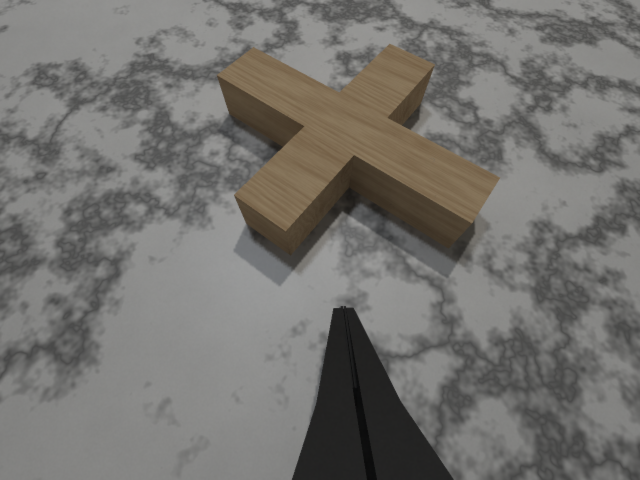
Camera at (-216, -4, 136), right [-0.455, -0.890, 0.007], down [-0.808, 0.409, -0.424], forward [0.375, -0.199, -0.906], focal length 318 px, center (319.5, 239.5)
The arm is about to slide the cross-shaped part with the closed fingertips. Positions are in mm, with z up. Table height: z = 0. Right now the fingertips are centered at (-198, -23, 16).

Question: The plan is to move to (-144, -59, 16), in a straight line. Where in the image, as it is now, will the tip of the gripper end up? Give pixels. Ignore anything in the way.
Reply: (352, 174)

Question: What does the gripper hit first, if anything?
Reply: The cross-shaped part

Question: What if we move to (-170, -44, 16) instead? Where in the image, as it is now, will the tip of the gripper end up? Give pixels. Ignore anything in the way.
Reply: (353, 232)

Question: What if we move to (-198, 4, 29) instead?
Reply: (272, 345)
